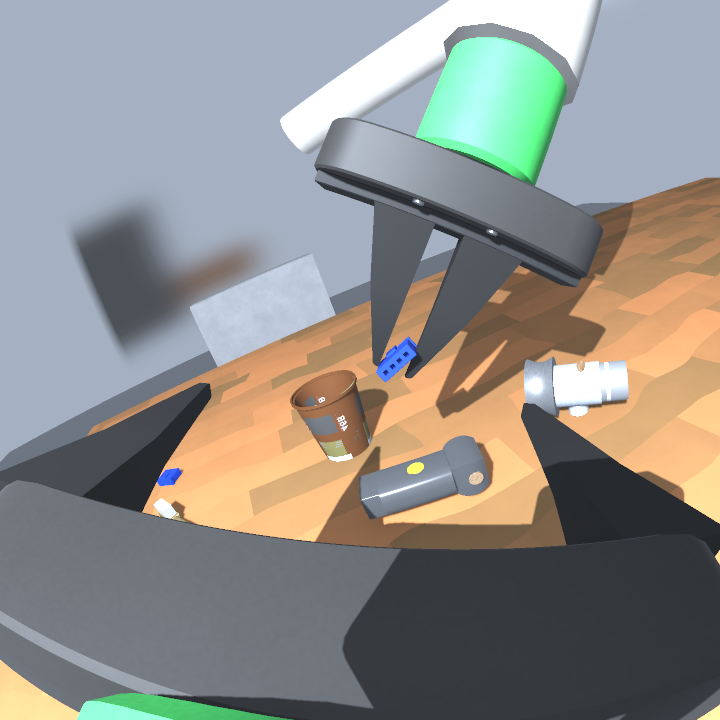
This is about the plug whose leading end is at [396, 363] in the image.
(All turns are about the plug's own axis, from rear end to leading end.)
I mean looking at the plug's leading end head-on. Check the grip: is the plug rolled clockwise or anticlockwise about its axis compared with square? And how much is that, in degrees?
25 degrees clockwise
